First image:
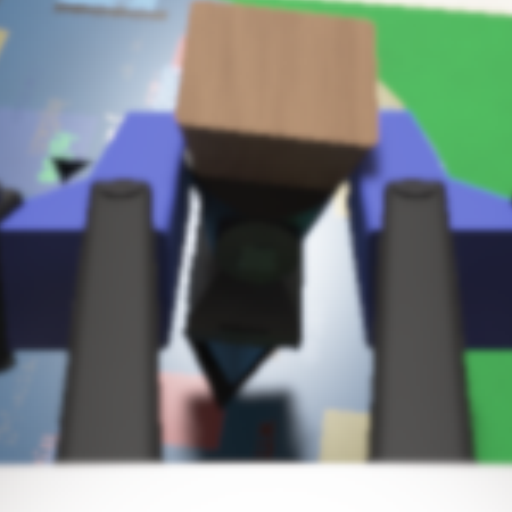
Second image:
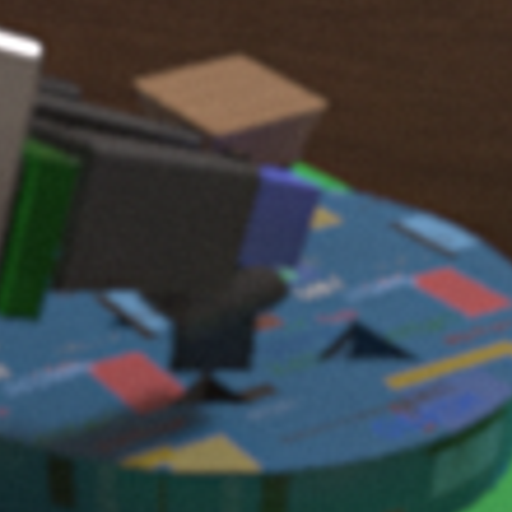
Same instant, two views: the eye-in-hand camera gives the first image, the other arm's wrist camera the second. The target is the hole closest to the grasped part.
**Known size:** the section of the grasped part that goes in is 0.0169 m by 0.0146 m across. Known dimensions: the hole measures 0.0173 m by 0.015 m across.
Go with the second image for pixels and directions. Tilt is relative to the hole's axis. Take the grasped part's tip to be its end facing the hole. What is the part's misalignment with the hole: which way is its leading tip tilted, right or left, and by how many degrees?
Left, 2.3 degrees

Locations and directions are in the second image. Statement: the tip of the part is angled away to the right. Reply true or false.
false

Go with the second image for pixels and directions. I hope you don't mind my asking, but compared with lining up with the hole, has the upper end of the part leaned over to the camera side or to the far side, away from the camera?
Camera side

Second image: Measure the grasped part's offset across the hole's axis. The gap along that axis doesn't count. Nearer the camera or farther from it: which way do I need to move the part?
Farther from it.

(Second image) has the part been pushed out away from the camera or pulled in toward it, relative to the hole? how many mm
pulled in toward the camera, 2 mm

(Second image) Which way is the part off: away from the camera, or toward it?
toward

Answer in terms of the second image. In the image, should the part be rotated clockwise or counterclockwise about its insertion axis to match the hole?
clockwise

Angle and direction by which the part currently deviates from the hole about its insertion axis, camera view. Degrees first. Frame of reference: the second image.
4.5° counterclockwise
